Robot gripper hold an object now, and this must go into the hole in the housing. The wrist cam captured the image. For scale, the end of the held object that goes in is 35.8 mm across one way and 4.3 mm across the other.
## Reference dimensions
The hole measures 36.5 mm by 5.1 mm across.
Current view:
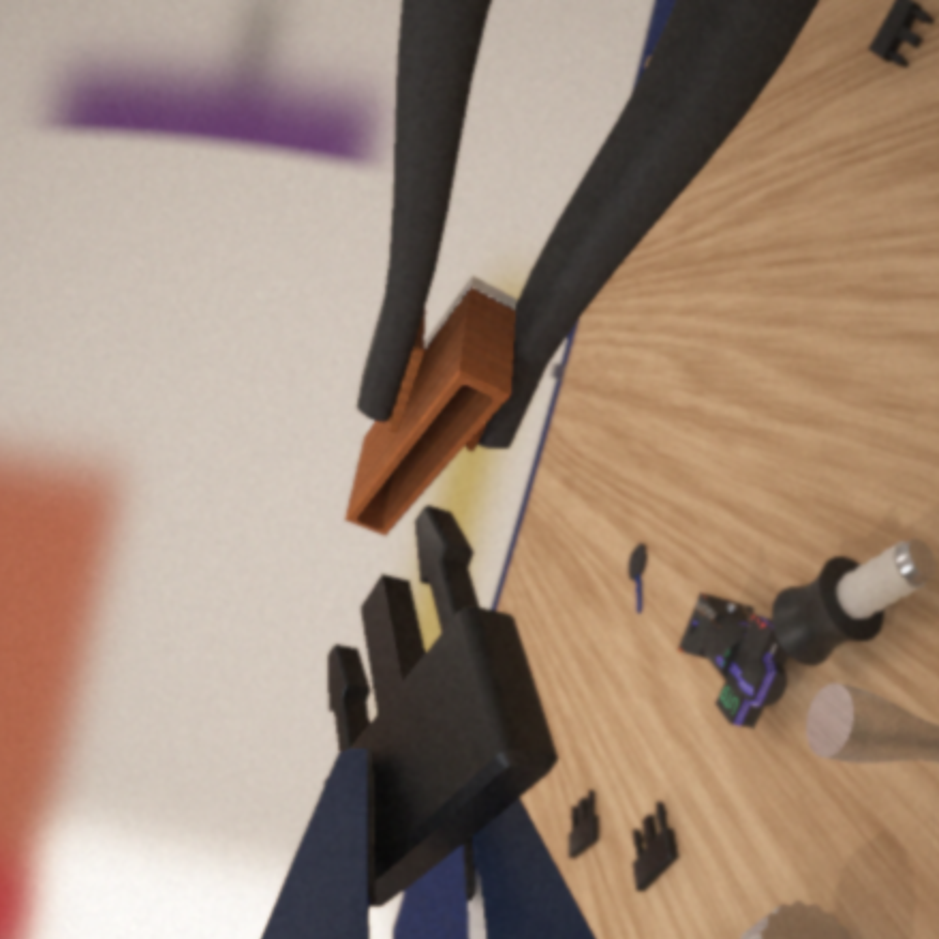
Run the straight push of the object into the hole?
Not yet. Swing the object's tail end 15° to the left and 12° further from the camera, pivoting on its leading end. Shift the object 2 mm to the right and 4 mm nearer to the camera. Then push it straight in.
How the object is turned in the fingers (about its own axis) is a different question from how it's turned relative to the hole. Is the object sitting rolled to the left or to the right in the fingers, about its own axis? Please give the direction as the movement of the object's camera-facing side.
Right
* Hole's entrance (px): (417, 465)
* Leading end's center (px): (384, 591)
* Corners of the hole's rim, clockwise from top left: (463, 382), (495, 398), (381, 531), (354, 520)
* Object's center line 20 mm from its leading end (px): (406, 712)
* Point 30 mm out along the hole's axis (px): (387, 640)
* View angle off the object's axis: 48°
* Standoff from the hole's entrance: 21 mm
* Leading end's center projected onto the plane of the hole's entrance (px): (404, 479)
